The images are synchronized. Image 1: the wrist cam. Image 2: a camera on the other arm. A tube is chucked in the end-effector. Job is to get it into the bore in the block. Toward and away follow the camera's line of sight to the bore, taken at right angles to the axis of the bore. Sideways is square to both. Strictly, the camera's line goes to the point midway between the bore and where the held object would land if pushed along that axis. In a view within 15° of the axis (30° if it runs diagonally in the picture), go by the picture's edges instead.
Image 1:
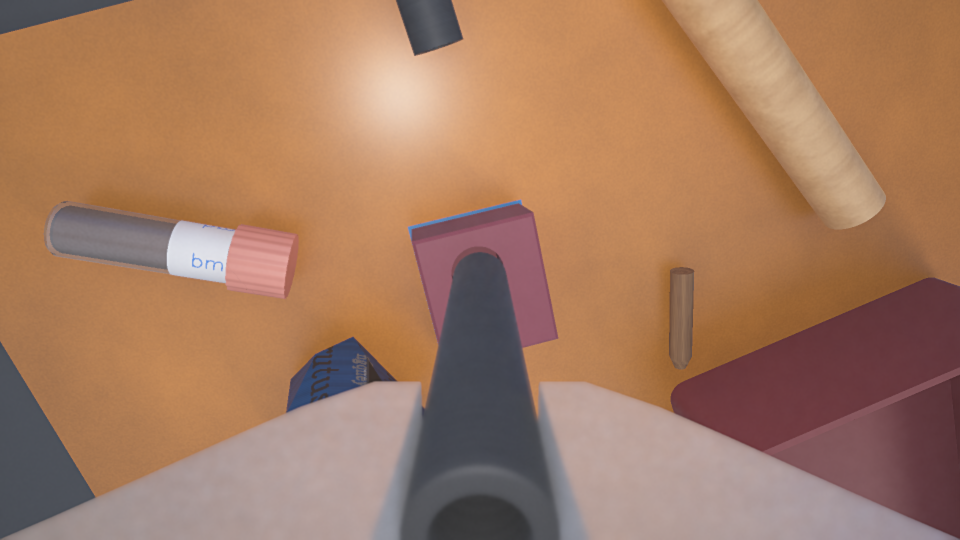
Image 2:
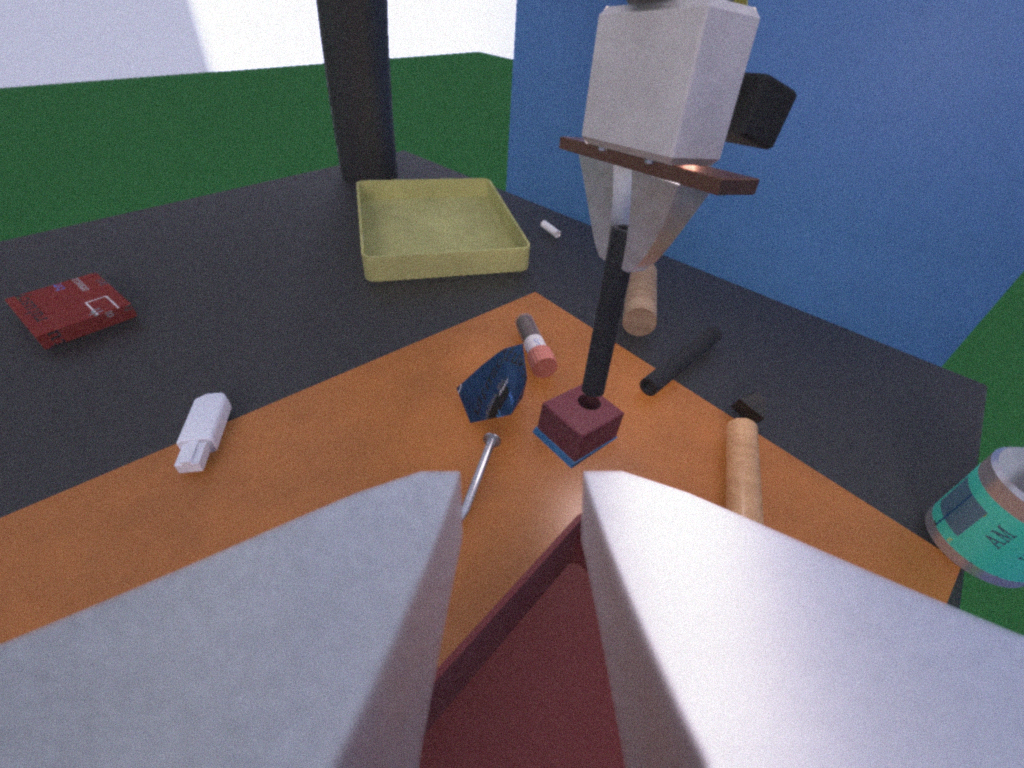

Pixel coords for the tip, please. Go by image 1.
[479, 278]
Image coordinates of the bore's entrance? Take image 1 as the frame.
[478, 272]
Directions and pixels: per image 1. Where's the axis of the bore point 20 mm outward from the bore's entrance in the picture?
[488, 292]
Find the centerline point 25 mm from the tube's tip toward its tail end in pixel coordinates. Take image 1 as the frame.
[479, 305]
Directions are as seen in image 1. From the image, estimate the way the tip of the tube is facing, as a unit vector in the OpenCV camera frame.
[0.00, -0.21, 0.98]
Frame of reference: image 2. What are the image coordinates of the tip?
[592, 390]
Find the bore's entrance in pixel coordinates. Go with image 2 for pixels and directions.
[589, 402]
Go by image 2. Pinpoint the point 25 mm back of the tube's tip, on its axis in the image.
[600, 354]
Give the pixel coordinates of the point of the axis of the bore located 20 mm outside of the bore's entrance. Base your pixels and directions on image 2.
[596, 376]
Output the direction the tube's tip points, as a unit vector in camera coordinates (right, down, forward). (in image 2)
[-0.09, 0.85, 0.52]
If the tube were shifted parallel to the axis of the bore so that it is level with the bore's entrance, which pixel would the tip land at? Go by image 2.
[589, 401]
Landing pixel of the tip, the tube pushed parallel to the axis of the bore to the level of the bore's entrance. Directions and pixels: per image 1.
[476, 270]
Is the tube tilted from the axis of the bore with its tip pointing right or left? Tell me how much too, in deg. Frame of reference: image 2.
4° right
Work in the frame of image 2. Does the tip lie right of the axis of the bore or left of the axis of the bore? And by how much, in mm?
0.0 mm
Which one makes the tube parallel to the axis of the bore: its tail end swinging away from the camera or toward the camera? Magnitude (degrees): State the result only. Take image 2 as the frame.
6° toward
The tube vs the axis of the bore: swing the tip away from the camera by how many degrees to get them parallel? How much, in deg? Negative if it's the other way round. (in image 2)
6
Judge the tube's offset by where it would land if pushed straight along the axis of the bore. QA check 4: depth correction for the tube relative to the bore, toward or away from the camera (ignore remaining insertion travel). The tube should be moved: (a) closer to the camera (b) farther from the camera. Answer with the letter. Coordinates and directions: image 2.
a
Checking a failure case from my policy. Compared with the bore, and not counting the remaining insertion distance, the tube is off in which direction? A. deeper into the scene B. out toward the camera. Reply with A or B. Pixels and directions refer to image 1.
B
